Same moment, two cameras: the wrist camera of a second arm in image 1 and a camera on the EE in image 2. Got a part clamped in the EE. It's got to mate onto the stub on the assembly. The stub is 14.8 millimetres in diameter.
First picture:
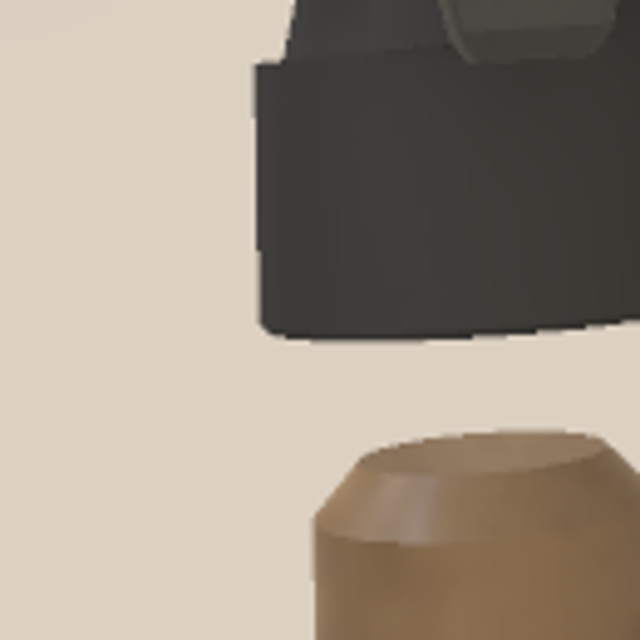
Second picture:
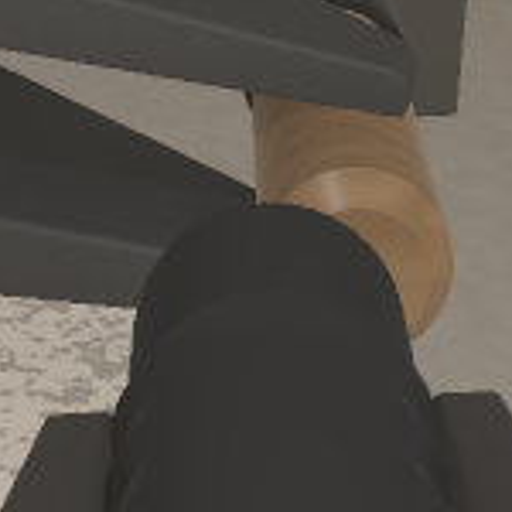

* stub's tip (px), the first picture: [482, 452]
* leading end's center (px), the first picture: [491, 312]
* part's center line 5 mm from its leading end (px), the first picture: [484, 180]
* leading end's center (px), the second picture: [269, 334]
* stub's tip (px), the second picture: [358, 279]
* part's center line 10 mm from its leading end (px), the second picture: [274, 438]
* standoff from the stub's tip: 6.0 mm
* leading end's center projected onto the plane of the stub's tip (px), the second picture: [267, 281]
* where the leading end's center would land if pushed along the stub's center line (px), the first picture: [501, 478]
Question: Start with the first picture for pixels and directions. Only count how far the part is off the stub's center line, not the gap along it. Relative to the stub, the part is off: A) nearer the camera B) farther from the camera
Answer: A
